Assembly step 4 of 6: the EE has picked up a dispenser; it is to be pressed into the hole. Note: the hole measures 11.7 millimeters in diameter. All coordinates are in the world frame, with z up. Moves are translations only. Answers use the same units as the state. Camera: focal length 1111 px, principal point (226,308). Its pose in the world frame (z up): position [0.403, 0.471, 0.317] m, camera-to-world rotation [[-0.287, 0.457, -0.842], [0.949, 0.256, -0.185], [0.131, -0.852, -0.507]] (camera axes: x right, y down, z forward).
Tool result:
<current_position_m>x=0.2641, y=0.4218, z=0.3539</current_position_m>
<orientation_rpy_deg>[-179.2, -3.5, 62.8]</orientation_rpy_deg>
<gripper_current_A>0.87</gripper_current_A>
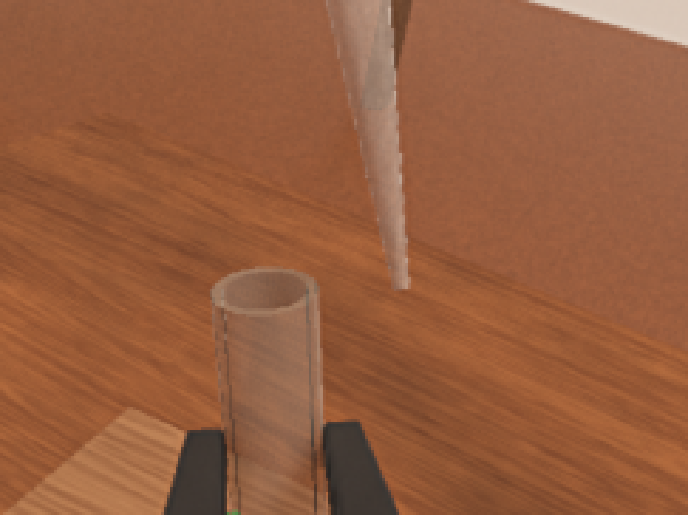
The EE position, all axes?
x=0.2641, y=0.4218, z=0.3539
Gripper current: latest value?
0.87 A
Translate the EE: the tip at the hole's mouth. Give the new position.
x=0.2587, y=0.4040, z=0.3455
